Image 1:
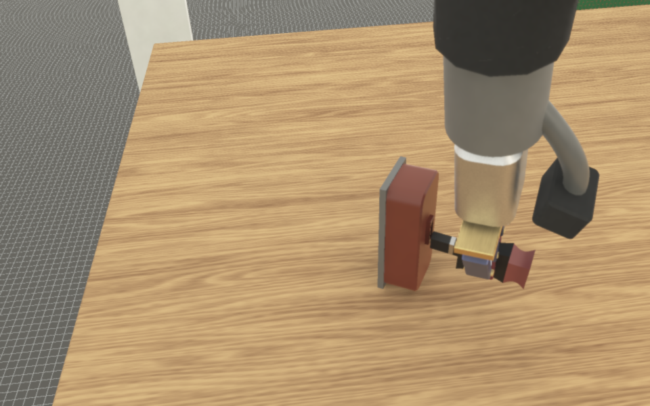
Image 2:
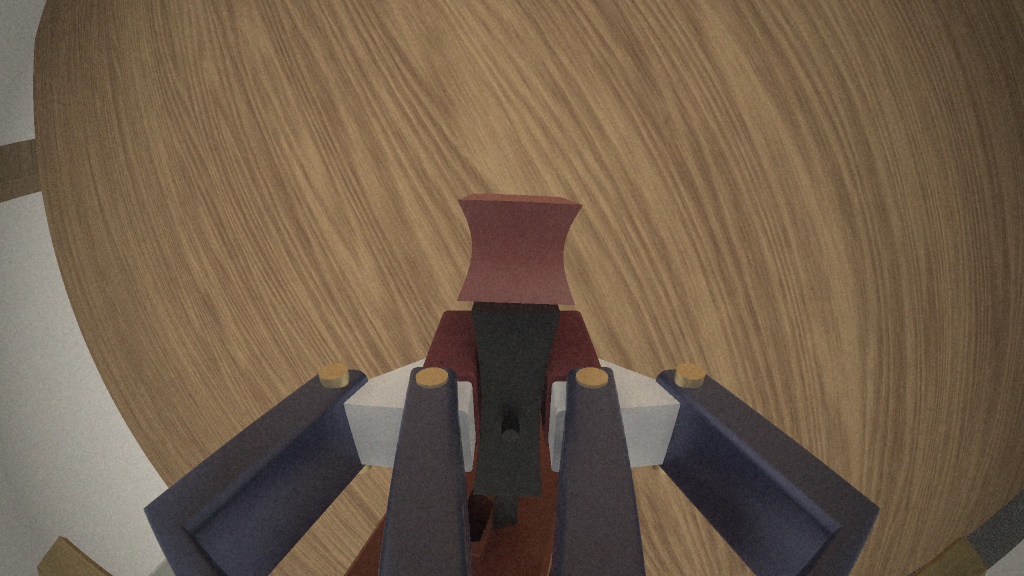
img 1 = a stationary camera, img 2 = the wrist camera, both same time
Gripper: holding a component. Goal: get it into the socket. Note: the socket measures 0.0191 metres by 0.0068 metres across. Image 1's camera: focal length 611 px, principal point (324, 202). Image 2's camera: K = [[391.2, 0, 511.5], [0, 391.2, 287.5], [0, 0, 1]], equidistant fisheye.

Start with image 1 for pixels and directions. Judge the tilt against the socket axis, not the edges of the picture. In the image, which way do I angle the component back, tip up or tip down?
Tip down
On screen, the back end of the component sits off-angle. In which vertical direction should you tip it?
Up
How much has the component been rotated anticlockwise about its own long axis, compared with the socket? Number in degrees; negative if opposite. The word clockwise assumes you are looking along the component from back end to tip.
14
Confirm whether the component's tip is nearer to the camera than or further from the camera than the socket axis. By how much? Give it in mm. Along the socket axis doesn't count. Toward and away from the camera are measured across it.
2.3 mm nearer
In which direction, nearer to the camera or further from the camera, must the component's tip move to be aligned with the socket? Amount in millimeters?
2.3 mm further
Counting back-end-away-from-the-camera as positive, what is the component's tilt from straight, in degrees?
2 degrees
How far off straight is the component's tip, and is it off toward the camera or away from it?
2°, toward the camera
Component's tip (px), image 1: (431, 240)
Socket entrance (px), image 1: (431, 230)
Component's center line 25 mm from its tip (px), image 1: (464, 250)
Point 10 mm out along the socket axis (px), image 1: (444, 233)
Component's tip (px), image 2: (505, 506)
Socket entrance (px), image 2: (474, 517)
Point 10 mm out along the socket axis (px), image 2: (472, 492)
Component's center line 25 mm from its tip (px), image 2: (508, 427)
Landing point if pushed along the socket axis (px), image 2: (504, 511)
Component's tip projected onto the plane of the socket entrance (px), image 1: (428, 239)
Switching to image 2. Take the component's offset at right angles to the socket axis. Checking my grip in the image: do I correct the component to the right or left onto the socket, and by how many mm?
Left, 7.5 mm
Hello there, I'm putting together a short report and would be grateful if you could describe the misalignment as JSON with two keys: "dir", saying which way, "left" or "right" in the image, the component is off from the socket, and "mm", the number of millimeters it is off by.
{"dir": "right", "mm": 7.5}
